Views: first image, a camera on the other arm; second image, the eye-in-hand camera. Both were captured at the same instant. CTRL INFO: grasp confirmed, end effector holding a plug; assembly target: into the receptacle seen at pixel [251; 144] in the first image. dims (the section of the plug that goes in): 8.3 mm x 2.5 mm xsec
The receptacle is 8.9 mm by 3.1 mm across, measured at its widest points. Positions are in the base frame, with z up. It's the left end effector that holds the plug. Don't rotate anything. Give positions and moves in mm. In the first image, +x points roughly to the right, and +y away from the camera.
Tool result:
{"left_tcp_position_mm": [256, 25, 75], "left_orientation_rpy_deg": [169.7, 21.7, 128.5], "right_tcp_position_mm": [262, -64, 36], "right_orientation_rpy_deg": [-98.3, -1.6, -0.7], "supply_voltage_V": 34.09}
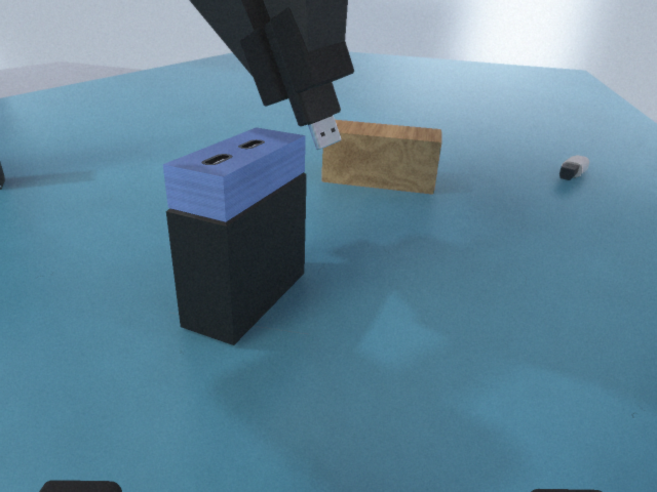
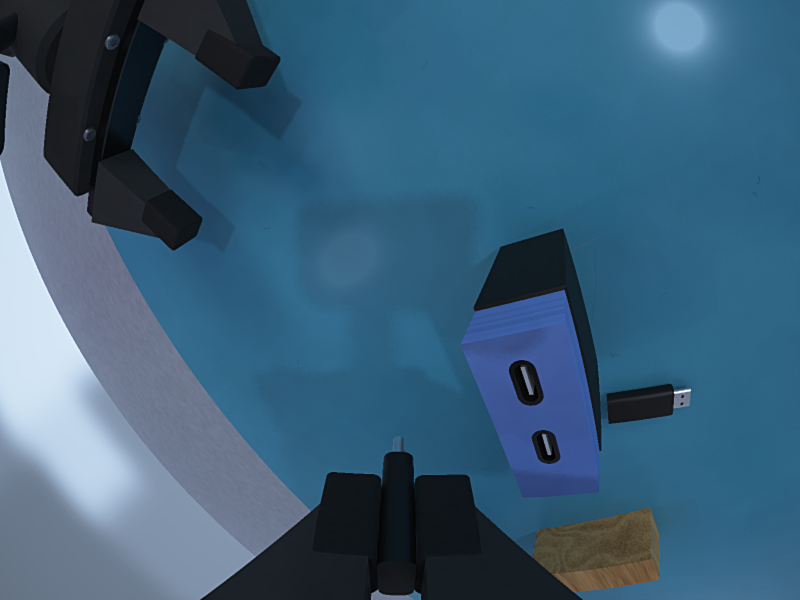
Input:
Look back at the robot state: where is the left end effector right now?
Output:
[256, 25, 75]
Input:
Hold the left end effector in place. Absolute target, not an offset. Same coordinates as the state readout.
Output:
[256, 25, 75]
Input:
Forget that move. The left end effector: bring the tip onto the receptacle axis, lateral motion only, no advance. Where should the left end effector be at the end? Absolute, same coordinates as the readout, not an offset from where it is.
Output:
[233, 45, 75]
